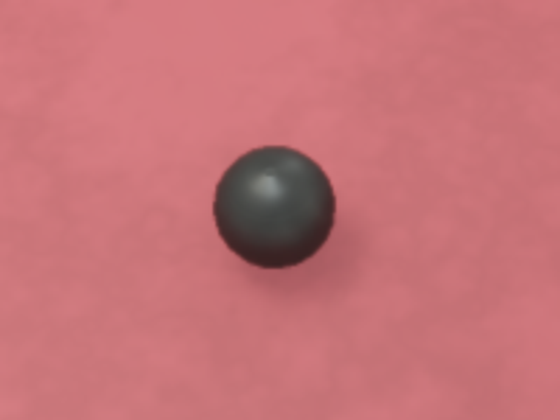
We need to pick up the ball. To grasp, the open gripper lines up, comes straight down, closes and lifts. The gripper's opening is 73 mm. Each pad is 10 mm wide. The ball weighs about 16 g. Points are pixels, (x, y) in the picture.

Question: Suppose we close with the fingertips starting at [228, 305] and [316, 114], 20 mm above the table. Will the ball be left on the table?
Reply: No
